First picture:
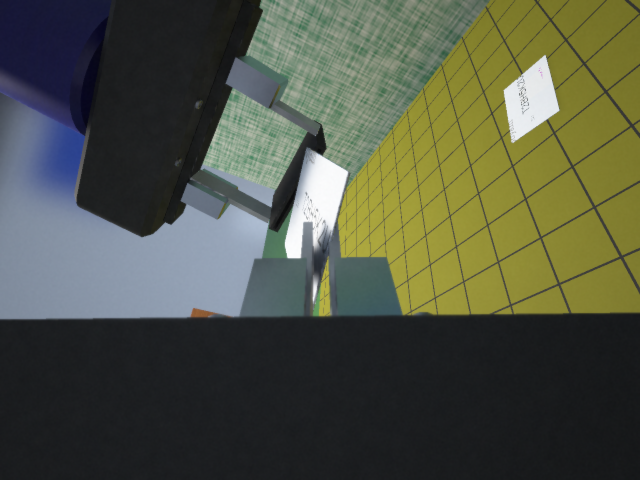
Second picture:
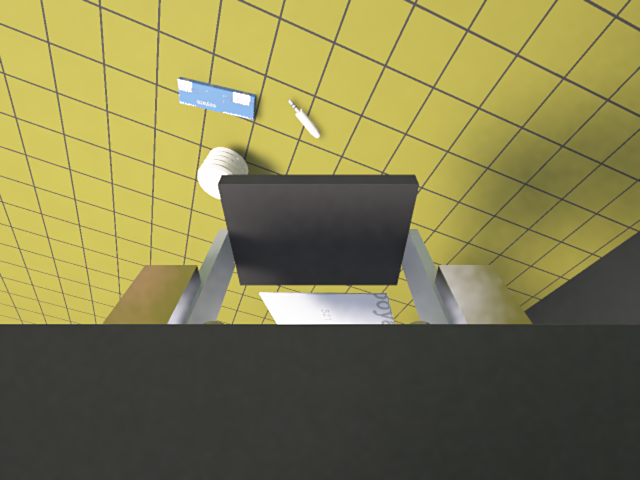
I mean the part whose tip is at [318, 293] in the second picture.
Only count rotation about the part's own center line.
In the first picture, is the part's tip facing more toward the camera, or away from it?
away
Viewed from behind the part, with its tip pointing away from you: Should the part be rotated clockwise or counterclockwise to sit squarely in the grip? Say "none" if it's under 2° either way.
counterclockwise
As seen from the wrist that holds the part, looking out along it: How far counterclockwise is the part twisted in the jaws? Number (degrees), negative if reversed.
-15
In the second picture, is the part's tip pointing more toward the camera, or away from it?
toward
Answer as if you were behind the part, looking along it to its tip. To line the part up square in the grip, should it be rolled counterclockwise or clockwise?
counterclockwise
